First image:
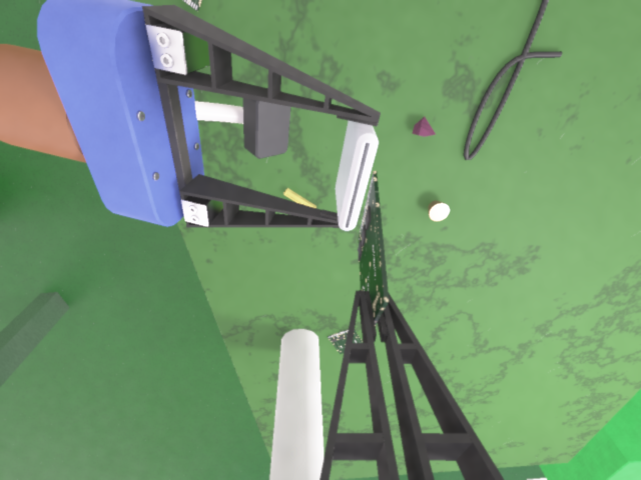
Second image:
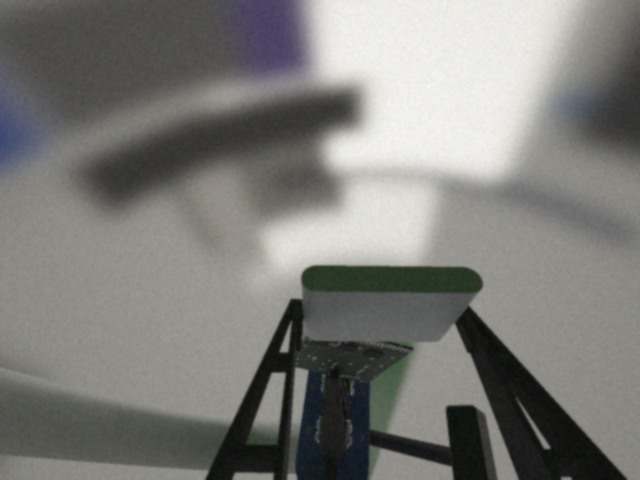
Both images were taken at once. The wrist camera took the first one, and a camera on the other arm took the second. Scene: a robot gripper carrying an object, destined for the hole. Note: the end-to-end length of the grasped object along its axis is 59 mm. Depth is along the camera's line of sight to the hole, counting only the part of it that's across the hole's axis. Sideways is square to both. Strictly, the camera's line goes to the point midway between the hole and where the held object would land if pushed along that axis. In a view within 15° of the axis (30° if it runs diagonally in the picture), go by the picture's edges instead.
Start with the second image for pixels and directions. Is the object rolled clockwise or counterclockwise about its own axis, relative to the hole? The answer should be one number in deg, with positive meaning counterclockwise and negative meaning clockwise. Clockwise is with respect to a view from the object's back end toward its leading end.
7
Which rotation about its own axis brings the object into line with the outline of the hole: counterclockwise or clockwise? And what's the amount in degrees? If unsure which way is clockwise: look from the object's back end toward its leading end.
Clockwise, 7°
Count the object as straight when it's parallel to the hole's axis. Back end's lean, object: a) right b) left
b
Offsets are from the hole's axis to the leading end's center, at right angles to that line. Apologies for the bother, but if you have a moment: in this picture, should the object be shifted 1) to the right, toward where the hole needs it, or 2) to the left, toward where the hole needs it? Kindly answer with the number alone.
1
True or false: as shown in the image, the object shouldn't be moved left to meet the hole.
True
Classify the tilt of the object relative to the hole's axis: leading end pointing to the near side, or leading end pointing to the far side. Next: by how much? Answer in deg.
Far side, 7°
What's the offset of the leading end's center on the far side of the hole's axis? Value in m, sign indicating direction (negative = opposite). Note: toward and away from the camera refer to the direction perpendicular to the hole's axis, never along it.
0.0030
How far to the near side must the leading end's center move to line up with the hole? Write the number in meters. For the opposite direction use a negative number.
0.0030
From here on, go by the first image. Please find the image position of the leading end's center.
[366, 209]
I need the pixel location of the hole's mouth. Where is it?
[356, 189]
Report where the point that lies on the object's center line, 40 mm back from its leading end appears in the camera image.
[370, 282]
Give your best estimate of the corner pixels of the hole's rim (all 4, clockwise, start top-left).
[365, 142], [370, 143], [348, 227], [344, 227]
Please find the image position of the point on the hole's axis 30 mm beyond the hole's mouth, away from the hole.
[362, 225]
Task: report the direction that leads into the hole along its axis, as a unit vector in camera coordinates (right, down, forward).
[-0.01, -0.66, 0.75]
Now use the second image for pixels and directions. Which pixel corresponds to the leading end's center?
[364, 336]
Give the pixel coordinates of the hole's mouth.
[373, 332]
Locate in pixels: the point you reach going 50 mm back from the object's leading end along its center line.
[332, 369]
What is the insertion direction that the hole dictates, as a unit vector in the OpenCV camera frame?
[0.01, -0.65, -0.76]
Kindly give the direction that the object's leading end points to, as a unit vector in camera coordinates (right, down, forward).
[0.27, -0.63, -0.73]
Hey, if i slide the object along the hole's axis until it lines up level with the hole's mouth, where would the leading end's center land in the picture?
[368, 323]
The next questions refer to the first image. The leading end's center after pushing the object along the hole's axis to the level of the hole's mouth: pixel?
[362, 193]
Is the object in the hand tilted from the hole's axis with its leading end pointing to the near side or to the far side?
Near side
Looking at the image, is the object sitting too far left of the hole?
No
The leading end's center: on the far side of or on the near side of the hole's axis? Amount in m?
Far side, 0.0033 m
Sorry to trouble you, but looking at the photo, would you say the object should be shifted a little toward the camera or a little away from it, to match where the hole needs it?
toward
